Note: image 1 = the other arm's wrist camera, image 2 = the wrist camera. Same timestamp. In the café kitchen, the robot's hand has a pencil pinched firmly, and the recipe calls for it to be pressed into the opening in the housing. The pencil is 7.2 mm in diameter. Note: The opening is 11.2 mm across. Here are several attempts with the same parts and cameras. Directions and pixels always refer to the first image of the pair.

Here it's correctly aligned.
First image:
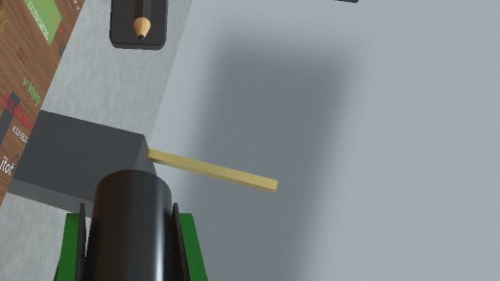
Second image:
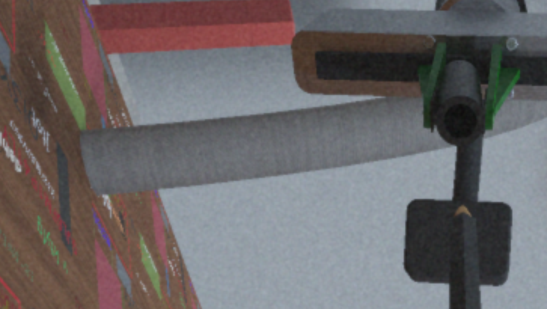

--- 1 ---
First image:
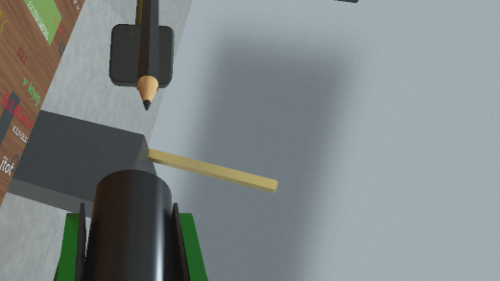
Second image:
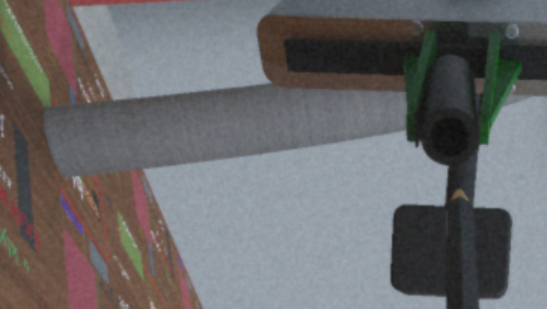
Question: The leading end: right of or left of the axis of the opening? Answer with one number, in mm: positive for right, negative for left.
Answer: 2
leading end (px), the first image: [146, 109]

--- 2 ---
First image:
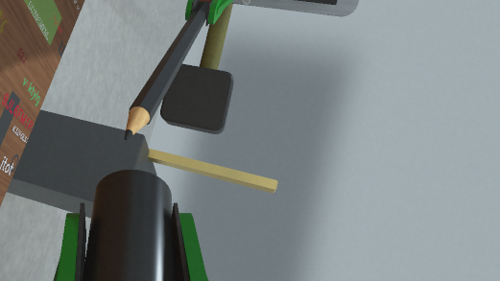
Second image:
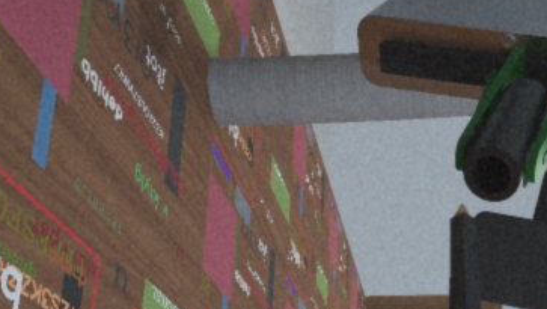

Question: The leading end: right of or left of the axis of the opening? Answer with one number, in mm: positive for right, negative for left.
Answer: -3
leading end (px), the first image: [125, 138]

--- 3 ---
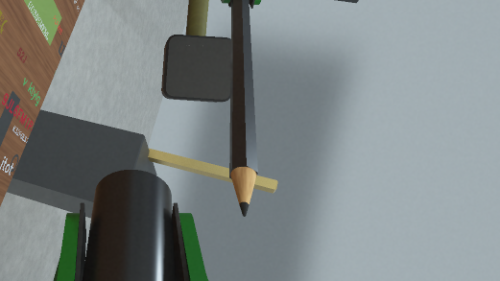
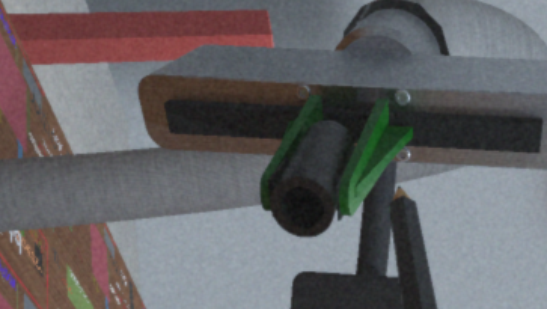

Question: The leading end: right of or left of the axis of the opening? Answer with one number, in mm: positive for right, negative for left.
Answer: 24
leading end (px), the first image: [244, 215]
